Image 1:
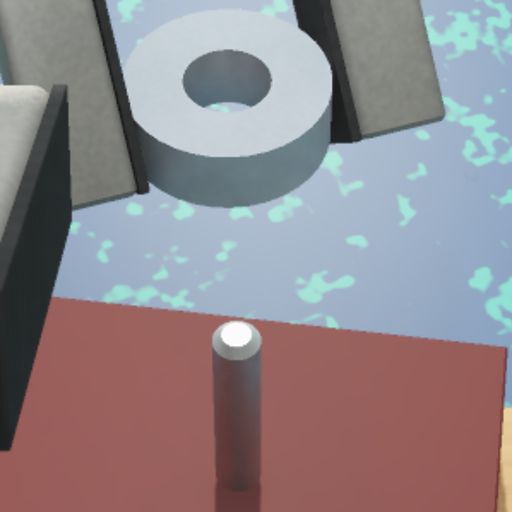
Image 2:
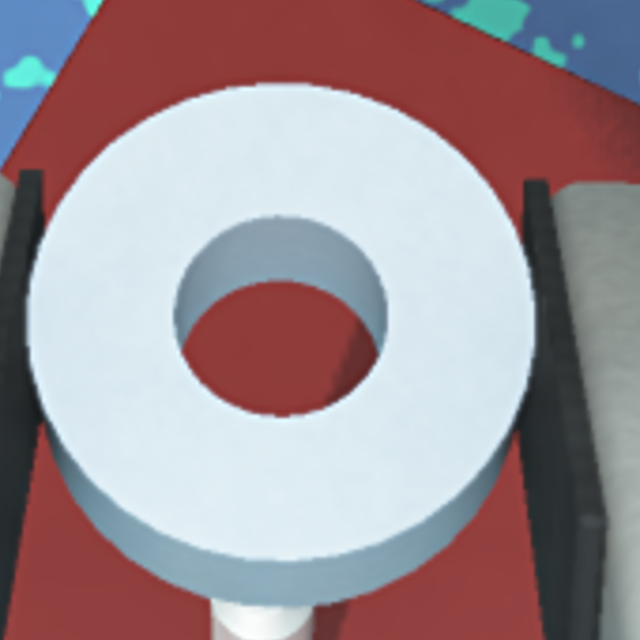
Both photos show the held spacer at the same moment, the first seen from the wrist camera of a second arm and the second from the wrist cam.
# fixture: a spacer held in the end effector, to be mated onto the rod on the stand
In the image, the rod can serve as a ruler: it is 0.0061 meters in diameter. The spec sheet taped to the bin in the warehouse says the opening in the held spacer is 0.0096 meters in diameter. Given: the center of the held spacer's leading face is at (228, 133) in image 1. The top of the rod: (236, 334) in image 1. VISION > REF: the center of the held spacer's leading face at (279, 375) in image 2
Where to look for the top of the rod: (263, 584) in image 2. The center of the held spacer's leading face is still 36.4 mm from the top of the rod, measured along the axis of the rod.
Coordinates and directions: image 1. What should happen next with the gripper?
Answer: It's lined up and straight, so slide it straight on.

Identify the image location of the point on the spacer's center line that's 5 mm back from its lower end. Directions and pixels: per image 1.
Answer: (227, 101)

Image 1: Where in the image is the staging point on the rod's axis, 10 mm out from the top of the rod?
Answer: (235, 283)

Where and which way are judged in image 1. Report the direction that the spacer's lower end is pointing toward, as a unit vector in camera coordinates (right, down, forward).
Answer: [-0.01, 0.70, 0.72]

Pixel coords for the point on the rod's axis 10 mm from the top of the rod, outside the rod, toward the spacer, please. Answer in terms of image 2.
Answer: (263, 535)

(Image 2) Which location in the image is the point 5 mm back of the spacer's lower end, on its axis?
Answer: (280, 339)

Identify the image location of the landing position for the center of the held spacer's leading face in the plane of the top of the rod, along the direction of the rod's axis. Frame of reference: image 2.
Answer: (275, 584)

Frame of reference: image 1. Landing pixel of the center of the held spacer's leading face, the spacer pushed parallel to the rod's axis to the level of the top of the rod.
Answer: (231, 336)
